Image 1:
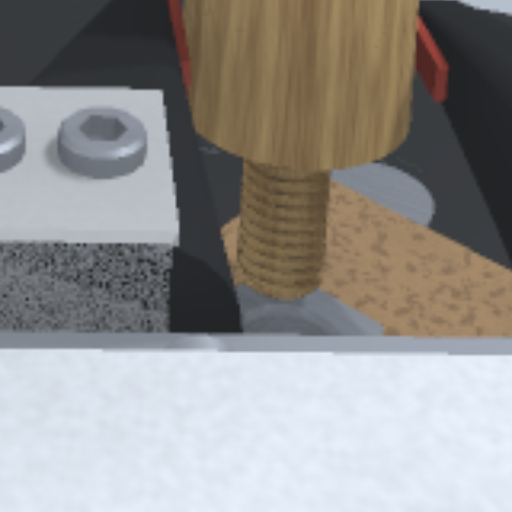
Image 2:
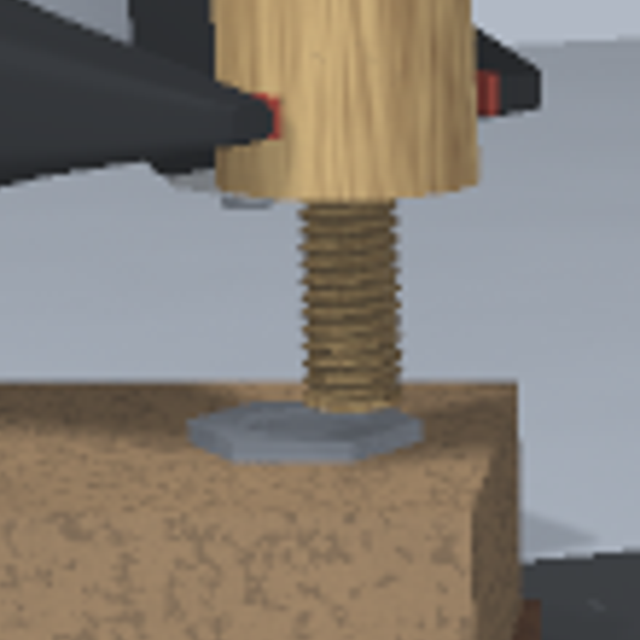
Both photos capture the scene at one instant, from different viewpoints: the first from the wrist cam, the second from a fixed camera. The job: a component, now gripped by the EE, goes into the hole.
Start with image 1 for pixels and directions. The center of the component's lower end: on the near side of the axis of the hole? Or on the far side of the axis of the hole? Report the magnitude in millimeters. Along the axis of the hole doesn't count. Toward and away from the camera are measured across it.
8 mm to the far side
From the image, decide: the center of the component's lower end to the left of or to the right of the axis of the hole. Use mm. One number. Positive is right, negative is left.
-2
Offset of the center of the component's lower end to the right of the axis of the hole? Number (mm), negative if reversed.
-2
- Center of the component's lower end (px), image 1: (279, 271)
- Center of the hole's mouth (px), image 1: (288, 345)
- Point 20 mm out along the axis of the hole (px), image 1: (300, 182)
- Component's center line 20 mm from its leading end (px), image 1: (290, 114)
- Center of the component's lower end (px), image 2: (353, 403)
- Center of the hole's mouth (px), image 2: (304, 420)
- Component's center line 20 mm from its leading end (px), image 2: (348, 197)
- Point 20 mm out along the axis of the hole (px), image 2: (298, 218)
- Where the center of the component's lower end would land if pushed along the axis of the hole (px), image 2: (354, 432)
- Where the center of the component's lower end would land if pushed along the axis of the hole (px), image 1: (277, 293)
